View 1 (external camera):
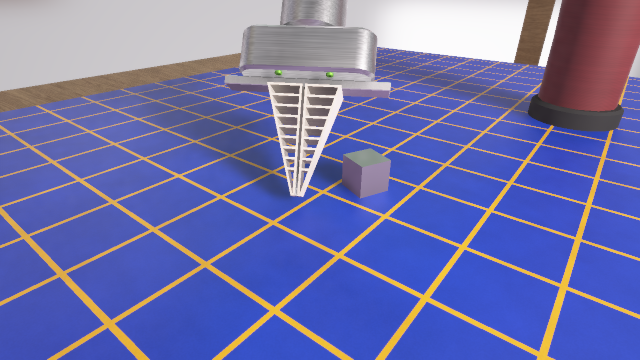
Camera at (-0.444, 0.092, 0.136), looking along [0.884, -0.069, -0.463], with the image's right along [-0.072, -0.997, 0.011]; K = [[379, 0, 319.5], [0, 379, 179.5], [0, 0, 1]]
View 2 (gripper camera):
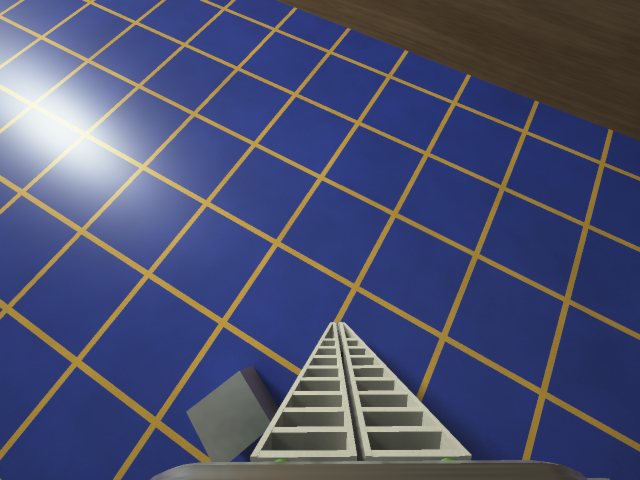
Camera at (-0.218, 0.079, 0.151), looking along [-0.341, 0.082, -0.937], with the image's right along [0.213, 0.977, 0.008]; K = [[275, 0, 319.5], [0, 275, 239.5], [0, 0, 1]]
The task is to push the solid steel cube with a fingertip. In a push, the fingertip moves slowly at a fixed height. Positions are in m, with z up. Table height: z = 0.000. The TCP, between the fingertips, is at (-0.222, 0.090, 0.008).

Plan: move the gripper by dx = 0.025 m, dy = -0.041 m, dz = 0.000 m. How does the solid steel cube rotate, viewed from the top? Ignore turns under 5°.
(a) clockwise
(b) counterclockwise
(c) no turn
a
